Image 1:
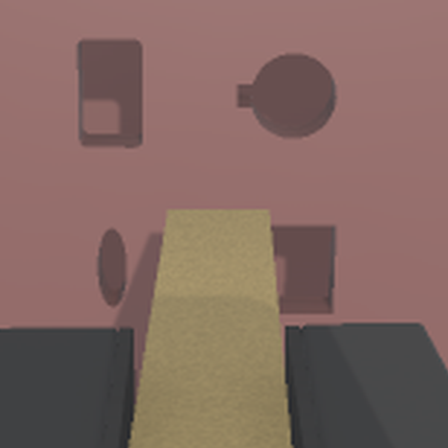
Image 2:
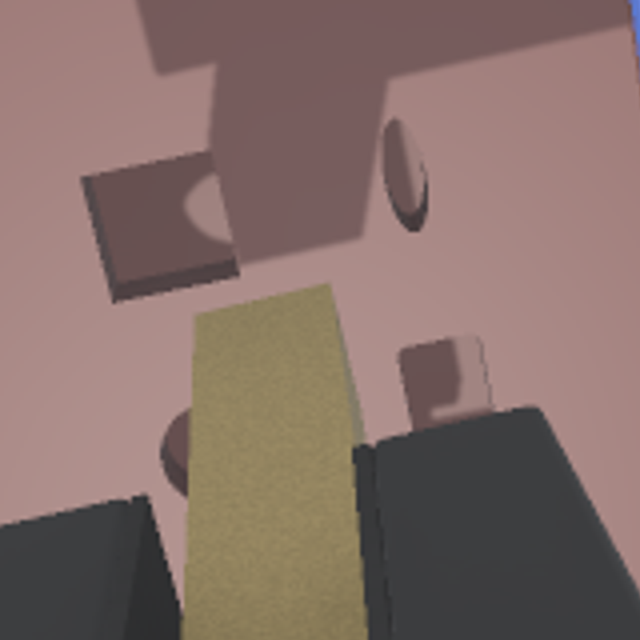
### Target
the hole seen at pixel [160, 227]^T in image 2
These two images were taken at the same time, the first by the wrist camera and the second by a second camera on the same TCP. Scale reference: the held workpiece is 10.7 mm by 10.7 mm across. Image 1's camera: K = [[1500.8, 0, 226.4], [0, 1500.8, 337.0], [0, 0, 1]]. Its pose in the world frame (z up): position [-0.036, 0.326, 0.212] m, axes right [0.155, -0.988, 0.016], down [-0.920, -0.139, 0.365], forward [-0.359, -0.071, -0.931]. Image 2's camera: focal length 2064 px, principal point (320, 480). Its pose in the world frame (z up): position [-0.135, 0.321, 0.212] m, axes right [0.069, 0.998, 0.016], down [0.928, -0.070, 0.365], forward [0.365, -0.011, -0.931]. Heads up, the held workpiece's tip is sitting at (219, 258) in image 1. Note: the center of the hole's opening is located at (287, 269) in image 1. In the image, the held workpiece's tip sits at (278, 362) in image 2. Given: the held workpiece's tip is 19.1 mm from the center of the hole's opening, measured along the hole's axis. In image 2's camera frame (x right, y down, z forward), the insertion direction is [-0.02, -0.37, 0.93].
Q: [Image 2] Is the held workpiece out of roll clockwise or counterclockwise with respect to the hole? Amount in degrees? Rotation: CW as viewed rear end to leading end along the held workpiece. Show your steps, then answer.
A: Across its leading end, its midline runs from (211, 378) to (345, 346)
Matched to the hole, that would run from (211, 376) to (346, 347)
So it's rolled about 1° counterclockwise
Answer: counterclockwise, 1°

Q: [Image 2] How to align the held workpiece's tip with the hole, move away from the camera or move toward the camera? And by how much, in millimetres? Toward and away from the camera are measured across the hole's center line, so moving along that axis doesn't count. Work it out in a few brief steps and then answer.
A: Image 2: leading end at (278, 362), hole at (160, 227)
Image 1: leading end at (219, 258), hole at (287, 269)
Let g be the gap along the axis, d the offset away from image 2's camera, and s the offset to the right in image 2
s ≈ 10.6 mm
In image 2 it looks 8.0 mm out along the axis: 0.26 g + 0.96 d - 0.11 s = 8.0
In image 1 it looks -2.4 mm out along the axis: 0.33 g - 0.82 d - 0.47 s = -2.4
Solving: g = 18.9 mm, d = 4.4 mm
Answer: toward, 4.4 mm

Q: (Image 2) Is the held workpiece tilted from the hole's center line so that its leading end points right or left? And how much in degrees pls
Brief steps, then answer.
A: Leading end at (278, 362)
30 mm back along its center line: (290, 524)
If it were straight, that would be at (277, 508)
The difference has a component of 15.0 px right
At about 15.65 px/mm, that's 15.0 / 15.65 = 1.0 mm
Its rear end leans asin(1.0 / 30) = 2° that way, so its leading end points left
Answer: left, 2°

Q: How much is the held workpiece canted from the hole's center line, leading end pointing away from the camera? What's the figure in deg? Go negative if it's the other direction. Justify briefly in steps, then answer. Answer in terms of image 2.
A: If it were straight, the held workpiece would be seen about 18° from end-on
It's seen about 20° from end-on
Its rear end leans 20 - 18 = 2° away from the camera, so its leading end points toward the camera
Answer: -2
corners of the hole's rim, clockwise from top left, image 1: (241, 224), (336, 225), (332, 314), (240, 313)
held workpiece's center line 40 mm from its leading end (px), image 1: (215, 394)
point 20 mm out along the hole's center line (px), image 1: (297, 329)
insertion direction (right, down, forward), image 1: [-0.02, -0.37, 0.93]
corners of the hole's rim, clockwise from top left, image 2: (79, 177), (210, 149), (240, 276), (112, 303)
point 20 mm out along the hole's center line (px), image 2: (146, 293)
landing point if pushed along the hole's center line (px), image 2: (279, 292)
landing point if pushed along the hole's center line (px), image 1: (217, 207)

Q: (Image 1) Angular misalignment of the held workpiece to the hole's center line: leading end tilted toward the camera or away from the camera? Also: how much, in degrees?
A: away, 2°
